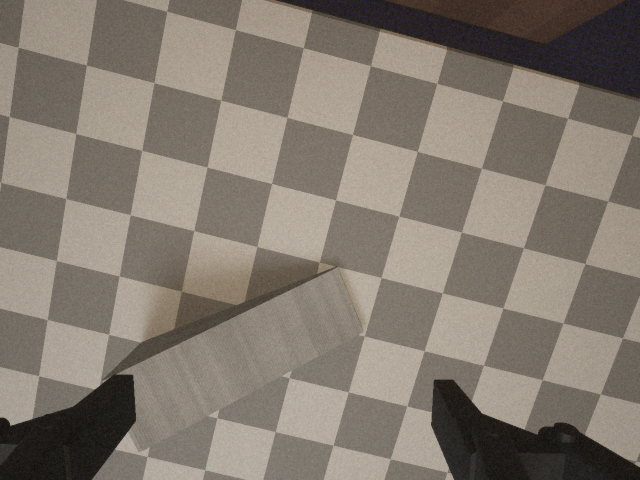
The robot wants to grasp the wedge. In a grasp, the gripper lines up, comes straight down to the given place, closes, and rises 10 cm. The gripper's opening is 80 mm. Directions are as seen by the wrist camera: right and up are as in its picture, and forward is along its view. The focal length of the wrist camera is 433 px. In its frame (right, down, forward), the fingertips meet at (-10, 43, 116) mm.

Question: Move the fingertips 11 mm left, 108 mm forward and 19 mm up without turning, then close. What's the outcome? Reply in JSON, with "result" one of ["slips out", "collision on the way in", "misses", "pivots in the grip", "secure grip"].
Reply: {"result": "slips out"}

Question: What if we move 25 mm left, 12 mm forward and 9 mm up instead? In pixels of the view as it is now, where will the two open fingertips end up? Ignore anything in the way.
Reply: (67, 353) and (336, 357)

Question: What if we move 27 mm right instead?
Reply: (235, 398) and (533, 403)

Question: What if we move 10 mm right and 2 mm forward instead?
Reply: (176, 395) and (468, 400)
